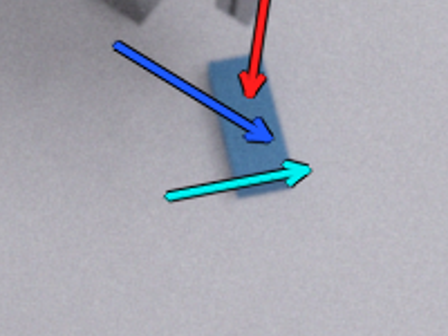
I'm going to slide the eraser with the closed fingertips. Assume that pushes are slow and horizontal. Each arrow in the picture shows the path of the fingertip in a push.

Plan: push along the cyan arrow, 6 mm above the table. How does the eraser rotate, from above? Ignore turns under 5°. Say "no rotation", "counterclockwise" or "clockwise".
counterclockwise
